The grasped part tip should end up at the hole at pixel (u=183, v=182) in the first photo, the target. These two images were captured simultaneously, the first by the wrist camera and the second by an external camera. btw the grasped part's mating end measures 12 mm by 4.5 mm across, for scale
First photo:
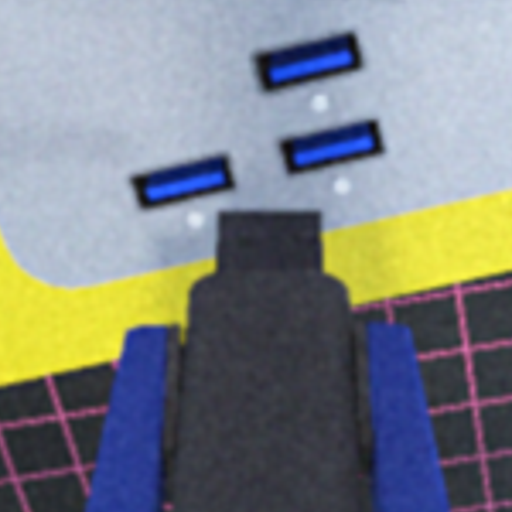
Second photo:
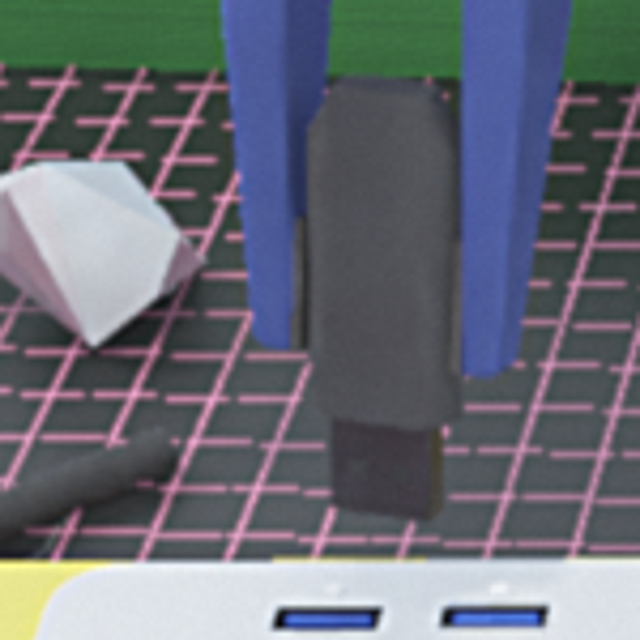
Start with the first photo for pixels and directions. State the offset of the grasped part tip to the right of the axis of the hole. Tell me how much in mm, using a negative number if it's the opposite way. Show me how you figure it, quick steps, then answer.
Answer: Leading end at [270, 223], hole at [183, 182]
Gap along the axis ≈ 14.6 mm
Pushed straight in, it lands at [269, 166]
Its miss has a component of 85.5 px to the right
Scale that way ≈ 8.01 px/mm
Offset = 85.5 / 8.01 = 10.7 mm
Answer: 10.7
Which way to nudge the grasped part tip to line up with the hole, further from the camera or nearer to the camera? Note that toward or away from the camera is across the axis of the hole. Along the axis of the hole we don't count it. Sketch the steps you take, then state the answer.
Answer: The first photo: leading end at [270, 223], hole at [183, 182]
The second photo: leading end at [386, 510], hole at [494, 617]
Let g be the gap along the axis, d the offset away from the first photo's camera, and s the offset to the right in the first photo
s ≈ 10.7 mm
In the first photo it looks 3.6 mm out along the axis: 0.46 g + 0.88 d - 0.06 s = 3.6
In the second photo it looks 13.4 mm out along the axis: 0.82 g + 0.5 d + 0.27 s = 13.4
Solving: g = 14.5 mm, d = -2.8 mm
Answer: further
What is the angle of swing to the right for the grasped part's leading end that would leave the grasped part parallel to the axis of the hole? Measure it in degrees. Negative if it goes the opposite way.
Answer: 0
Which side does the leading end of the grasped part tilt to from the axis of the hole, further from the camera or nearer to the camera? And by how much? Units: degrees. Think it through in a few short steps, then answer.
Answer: Leading end at [270, 223]
30 mm back along its center line: [267, 425]
If it were straight, that would be at [271, 376]
The difference has a component of 53.5 px further from the camera
At about 8.29 px/mm, that's 53.5 / 8.29 = 6.5 mm
Its rear end leans asin(6.5 / 30) = 13° that way, so its leading end points nearer to the camera
Answer: 13° nearer
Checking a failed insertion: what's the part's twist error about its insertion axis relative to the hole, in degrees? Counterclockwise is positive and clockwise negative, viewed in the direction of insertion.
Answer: -15°
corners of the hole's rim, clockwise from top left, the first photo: [128, 176], [226, 153], [237, 188], [141, 211]
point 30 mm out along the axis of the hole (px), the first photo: [168, 313]
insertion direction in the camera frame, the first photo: [-0.03, -0.50, 0.87]
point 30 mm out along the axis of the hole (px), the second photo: [472, 398]
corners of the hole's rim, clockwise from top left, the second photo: [442, 605], [551, 604], [546, 629], [436, 630]
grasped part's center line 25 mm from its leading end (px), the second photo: [387, 304]
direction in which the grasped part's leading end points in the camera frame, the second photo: [-0.08, 0.93, 0.35]
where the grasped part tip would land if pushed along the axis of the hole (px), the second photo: [398, 615]
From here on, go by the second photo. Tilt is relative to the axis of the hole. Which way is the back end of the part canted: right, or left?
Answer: It's canted right.
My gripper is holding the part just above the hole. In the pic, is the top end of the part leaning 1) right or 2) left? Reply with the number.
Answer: 1
